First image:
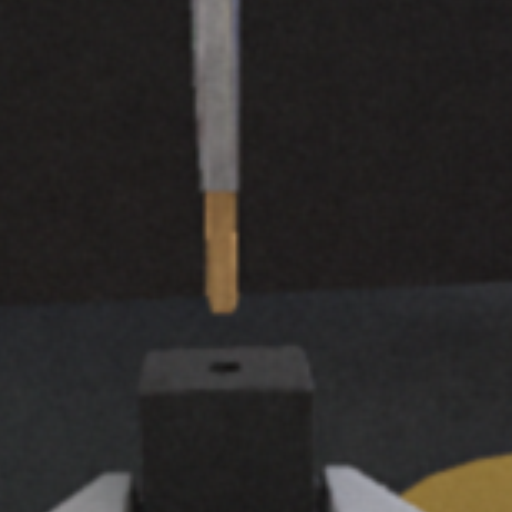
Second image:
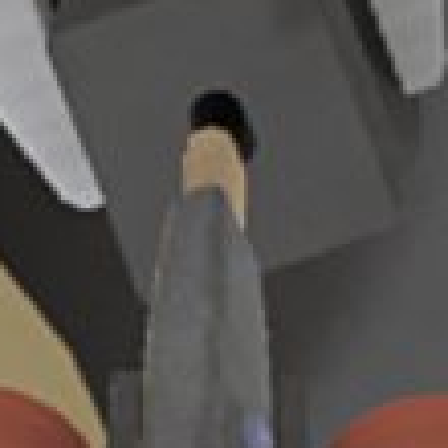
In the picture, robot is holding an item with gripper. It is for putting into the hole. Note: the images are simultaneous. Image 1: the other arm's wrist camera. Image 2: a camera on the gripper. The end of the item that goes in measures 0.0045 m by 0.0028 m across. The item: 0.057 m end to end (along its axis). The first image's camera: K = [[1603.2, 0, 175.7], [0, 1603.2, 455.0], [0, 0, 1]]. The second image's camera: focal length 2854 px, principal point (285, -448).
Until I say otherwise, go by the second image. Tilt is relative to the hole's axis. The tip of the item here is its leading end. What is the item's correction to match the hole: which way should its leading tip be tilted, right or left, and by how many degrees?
Right, 3 degrees

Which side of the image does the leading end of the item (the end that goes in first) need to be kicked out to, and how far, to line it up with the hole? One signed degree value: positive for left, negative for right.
-3°

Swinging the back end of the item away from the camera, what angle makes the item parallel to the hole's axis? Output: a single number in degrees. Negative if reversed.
-5
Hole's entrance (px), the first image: (224, 367)
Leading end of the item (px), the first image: (223, 311)
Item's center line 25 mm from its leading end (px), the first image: (215, 51)
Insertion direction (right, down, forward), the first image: [0.03, 0.96, 0.28]
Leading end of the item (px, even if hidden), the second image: (216, 155)
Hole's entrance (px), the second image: (222, 129)
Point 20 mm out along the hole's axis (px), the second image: (204, 240)
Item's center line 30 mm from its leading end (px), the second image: (208, 406)
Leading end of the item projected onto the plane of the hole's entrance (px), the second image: (221, 126)
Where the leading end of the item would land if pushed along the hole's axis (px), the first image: (224, 367)

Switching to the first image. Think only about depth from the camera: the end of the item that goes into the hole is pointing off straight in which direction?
Toward the camera

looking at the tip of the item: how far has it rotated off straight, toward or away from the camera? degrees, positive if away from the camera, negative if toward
-6°
